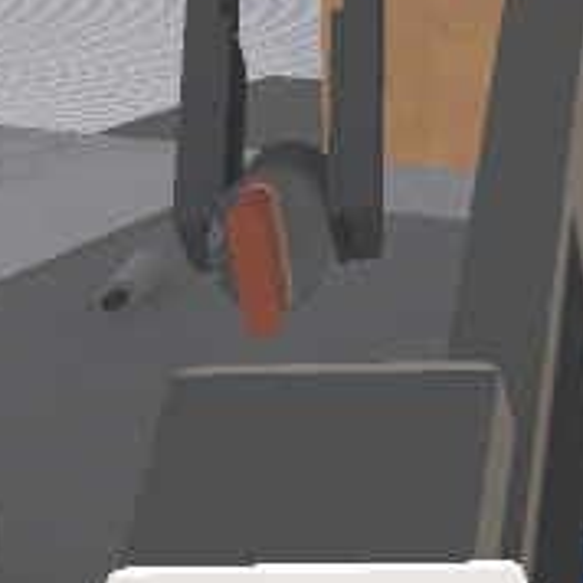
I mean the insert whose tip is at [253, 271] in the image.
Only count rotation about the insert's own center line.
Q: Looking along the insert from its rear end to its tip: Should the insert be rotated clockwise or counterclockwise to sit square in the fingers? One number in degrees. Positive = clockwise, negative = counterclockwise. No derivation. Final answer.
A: -9

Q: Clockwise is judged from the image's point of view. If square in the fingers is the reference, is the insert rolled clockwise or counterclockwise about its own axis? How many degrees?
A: counterclockwise, 9°
